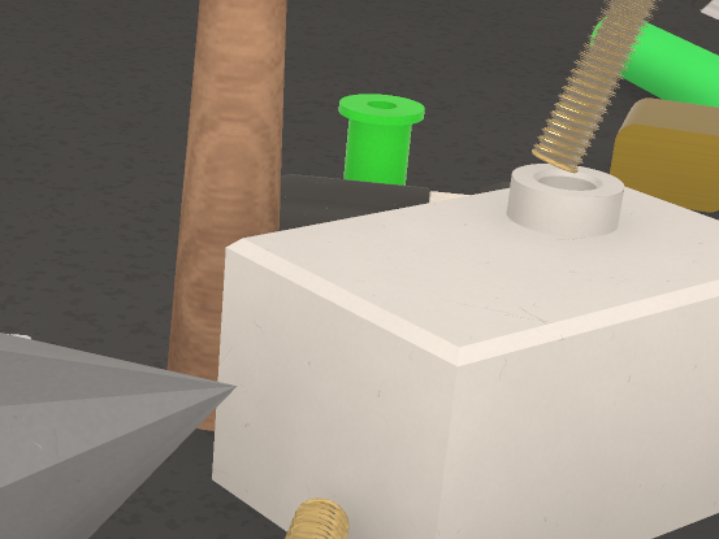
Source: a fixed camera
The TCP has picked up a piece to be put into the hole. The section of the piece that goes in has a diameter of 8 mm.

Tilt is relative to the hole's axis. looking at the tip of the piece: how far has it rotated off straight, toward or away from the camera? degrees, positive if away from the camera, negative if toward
-9°
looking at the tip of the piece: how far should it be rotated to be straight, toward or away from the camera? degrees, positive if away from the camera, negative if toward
+9°
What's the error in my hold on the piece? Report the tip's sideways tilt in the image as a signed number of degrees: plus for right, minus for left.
-18°
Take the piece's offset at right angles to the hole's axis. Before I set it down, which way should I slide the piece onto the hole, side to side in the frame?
Right
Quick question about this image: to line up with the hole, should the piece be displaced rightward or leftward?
It should be displaced rightward.
